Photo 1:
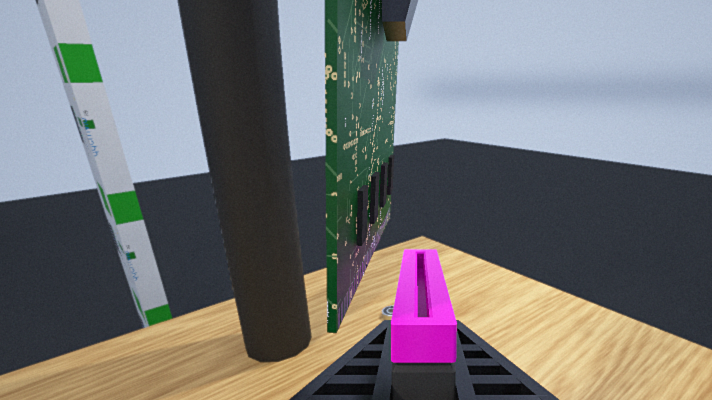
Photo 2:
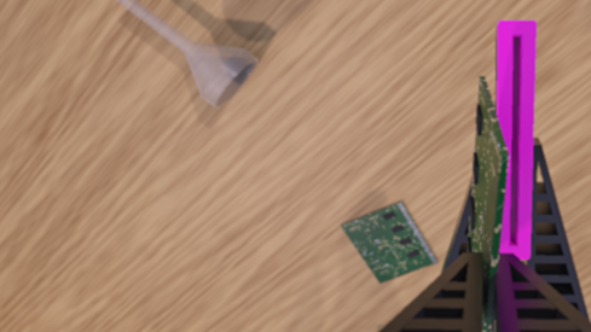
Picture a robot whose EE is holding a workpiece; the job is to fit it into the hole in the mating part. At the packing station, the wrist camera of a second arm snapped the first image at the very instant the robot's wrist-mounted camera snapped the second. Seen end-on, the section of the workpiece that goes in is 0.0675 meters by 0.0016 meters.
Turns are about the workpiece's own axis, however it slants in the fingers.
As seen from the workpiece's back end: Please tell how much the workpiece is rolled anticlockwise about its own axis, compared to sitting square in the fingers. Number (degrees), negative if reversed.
-4
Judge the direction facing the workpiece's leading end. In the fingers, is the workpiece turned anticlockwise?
Yes
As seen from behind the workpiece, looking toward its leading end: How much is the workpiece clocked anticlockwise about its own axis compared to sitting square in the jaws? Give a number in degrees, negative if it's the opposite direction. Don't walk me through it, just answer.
-4
